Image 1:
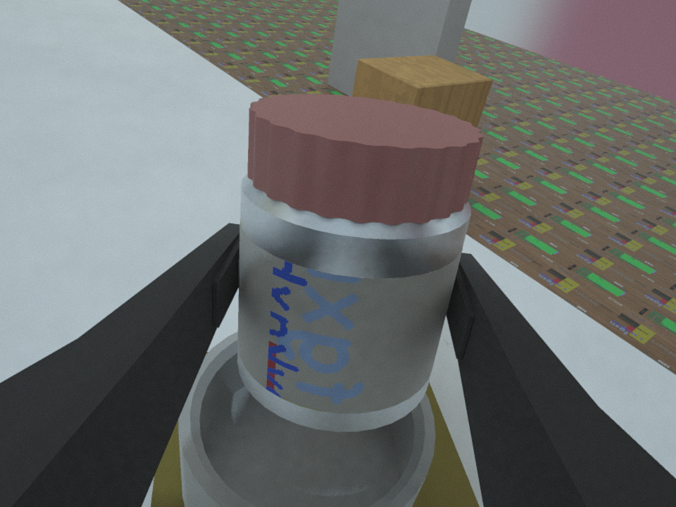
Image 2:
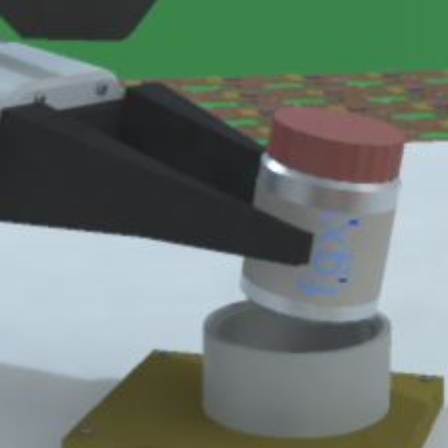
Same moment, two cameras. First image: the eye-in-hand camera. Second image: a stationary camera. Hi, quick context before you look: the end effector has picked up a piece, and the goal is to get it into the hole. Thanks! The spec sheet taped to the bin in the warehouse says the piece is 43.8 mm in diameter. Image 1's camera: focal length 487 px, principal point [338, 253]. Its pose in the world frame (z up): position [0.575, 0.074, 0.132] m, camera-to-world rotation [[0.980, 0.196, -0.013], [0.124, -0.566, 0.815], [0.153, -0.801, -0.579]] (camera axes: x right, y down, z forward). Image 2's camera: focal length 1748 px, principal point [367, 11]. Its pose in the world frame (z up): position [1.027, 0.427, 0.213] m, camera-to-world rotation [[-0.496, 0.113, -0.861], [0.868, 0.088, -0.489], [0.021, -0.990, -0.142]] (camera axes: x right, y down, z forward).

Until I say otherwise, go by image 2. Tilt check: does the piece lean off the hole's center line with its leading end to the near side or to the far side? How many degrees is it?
Far side, 1 degree
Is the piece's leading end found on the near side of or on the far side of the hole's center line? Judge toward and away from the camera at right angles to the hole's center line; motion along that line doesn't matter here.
Near side
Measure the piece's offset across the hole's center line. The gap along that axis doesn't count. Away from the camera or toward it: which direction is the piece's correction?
Away from the camera.
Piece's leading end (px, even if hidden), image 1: [333, 364]
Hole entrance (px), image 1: [311, 405]
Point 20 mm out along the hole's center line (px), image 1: [322, 346]
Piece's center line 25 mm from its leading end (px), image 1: [345, 271]
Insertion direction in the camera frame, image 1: [-0.15, 0.80, 0.58]
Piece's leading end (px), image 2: [307, 301]
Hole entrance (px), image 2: [297, 323]
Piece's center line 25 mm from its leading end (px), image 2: [321, 224]
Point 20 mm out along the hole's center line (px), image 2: [298, 262]
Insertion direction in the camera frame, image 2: [-0.02, 0.99, 0.14]
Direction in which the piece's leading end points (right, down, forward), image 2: [-0.18, 0.97, 0.16]
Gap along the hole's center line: 9.3 mm
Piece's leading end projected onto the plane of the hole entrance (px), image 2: [306, 329]
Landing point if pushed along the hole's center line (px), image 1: [327, 389]
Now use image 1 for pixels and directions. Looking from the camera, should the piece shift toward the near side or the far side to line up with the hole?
Near side
